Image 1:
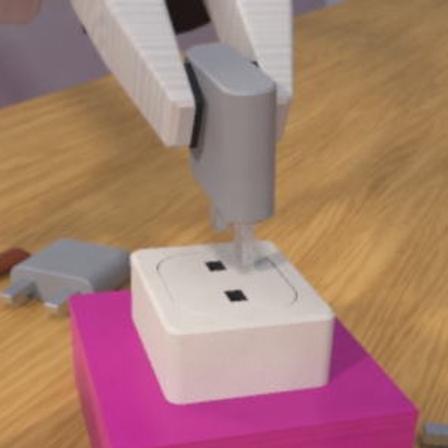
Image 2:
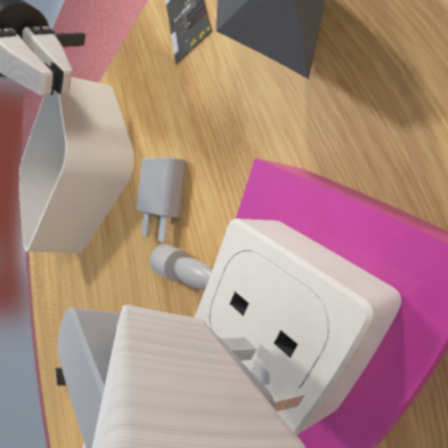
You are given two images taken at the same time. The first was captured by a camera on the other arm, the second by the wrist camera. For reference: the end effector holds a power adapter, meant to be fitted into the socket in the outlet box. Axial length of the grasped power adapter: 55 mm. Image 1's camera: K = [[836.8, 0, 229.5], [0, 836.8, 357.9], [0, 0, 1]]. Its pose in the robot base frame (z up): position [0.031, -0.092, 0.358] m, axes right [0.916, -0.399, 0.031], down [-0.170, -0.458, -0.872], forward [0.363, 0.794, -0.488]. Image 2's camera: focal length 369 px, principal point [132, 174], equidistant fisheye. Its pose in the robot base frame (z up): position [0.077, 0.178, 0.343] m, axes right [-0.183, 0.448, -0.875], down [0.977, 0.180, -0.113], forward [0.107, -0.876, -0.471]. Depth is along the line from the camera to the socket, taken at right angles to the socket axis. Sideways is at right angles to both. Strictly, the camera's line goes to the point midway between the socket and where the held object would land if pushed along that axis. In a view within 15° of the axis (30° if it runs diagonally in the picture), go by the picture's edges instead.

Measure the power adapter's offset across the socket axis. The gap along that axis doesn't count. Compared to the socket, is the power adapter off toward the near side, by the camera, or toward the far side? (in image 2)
Toward the near side, 4.5 mm.
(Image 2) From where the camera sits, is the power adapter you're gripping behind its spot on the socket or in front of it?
In front
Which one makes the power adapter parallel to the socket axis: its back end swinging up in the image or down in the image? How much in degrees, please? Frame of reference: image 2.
Down, 9°
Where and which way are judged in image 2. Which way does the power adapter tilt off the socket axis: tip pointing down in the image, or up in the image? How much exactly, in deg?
Down, 9°
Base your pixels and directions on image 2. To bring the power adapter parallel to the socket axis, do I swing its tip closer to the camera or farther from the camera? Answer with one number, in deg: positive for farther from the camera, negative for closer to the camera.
1
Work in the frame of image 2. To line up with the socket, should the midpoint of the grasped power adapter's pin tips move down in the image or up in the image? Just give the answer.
Up
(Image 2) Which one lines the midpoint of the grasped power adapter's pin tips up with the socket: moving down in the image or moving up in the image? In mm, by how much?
Up, 14.4 mm
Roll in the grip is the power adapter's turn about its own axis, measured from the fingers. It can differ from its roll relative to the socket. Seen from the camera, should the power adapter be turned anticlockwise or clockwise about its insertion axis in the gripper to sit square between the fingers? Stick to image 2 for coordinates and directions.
Clockwise
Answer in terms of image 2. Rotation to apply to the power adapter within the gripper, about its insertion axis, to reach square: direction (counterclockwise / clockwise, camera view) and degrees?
clockwise, 5°
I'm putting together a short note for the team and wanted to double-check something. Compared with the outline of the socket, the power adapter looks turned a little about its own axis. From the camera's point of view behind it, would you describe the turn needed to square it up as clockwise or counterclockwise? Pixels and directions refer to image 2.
Clockwise
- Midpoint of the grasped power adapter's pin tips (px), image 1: [231, 243]
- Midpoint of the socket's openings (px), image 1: [225, 280]
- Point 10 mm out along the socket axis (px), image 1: [226, 248]
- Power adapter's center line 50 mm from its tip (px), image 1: [229, 83]
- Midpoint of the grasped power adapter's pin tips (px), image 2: [271, 369]
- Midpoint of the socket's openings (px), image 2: [261, 322]
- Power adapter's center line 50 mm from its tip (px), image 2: [99, 378]
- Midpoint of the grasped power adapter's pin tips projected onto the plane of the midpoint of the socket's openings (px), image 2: [283, 365]
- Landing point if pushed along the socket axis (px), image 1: [231, 260]
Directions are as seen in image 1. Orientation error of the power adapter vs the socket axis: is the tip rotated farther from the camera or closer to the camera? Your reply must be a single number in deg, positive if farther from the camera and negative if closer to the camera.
9
